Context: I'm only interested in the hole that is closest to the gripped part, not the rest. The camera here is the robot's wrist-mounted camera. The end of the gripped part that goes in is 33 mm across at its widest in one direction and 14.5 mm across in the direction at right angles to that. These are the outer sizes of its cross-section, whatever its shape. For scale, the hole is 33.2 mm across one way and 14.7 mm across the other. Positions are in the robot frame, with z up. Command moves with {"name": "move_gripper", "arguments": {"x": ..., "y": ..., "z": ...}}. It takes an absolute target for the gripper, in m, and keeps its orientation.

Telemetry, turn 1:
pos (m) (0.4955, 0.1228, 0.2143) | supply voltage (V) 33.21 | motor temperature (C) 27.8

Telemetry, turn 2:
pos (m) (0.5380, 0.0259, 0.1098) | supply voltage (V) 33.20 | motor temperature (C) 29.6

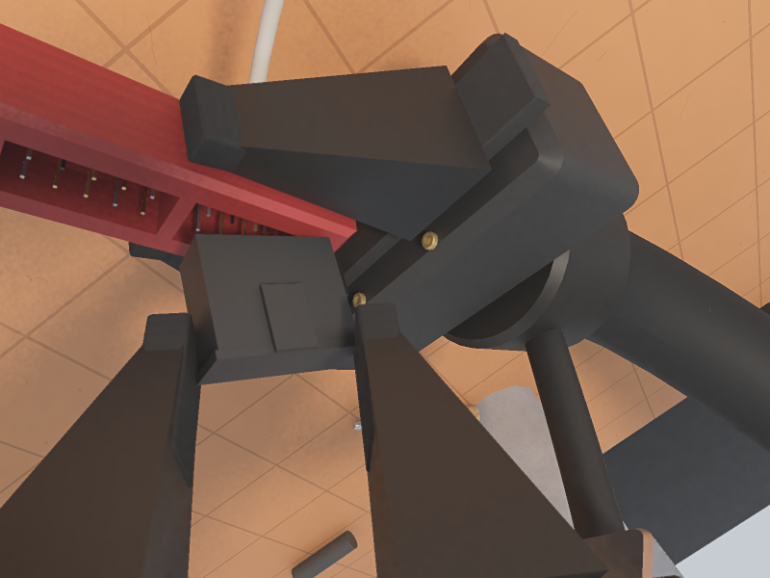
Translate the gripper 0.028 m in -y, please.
{"name": "move_gripper", "arguments": {"x": 0.5380, "y": -0.0021, "z": 0.1098}}
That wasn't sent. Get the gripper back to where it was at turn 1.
{"name": "move_gripper", "arguments": {"x": 0.4955, "y": 0.1228, "z": 0.2143}}
